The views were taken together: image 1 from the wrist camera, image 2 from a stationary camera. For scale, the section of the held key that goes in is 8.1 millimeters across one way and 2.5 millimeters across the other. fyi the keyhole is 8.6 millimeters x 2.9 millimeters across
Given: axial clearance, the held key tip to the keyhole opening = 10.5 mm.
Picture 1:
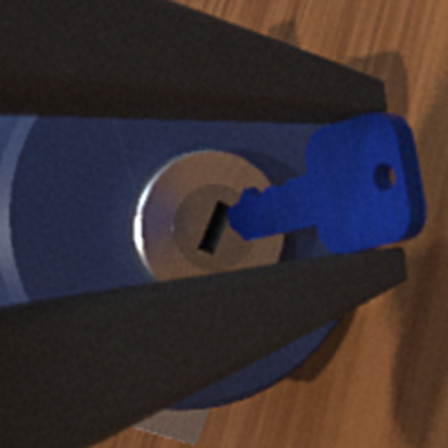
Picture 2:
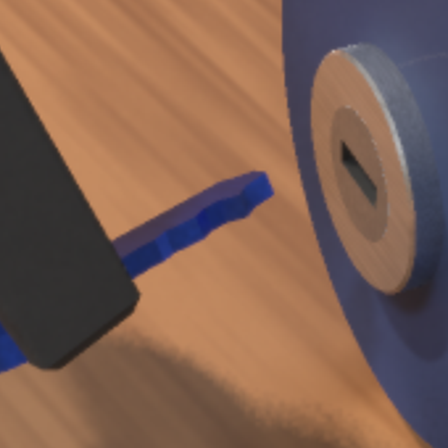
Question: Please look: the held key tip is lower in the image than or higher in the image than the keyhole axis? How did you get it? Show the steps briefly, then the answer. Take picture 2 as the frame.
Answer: Tip at (264,182), keyhole at (359,174)
Gap along the axis ≈ 10.5 mm
Pushed straight in, it lands at (361,156)
Its miss has a component of 16.8 px up in the image
Scale that way ≈ 9.94 px/mm
Offset = 16.8 / 9.94 = 1.7 mm
=> higher
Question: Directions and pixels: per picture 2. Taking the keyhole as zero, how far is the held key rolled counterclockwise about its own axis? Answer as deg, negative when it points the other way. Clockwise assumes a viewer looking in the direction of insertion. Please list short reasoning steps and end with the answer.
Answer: Across its tip, its midline runs from (260,171) to (269,193)
Matched to the keyhole, that would run from (263,173) to (266,191)
So it's rolled about 30° counterclockwise
=> 30
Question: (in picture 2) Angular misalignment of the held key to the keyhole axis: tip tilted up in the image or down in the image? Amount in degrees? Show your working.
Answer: Tip at (264,182)
10 mm back along its center line: (182,227)
If it were straight, that would be at (172,207)
The difference has a component of 22.2 px down in the image
At about 10.13 px/mm, that's 22.2 / 10.13 = 2.2 mm
Its back end leans asin(2.2 / 10) = 13° that way, so its tip points up in the image
=> up, 13°
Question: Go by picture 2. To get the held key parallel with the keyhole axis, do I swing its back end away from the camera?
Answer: yes
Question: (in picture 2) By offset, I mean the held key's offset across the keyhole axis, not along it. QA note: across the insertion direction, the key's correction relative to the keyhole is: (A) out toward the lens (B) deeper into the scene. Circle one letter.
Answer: B
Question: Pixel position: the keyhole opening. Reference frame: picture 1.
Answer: (215,227)
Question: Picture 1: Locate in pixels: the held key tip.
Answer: (234,217)
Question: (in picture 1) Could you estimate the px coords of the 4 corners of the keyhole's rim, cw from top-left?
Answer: (217,199), (233,207), (213,255), (197,248)
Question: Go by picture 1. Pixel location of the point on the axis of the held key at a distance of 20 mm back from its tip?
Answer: (324,194)
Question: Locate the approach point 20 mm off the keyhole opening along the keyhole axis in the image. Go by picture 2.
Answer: (176,224)
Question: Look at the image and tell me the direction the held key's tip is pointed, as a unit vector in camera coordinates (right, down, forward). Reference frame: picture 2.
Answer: [0.84, -0.49, 0.24]
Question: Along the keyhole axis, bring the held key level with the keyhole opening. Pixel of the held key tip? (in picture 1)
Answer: (202,219)
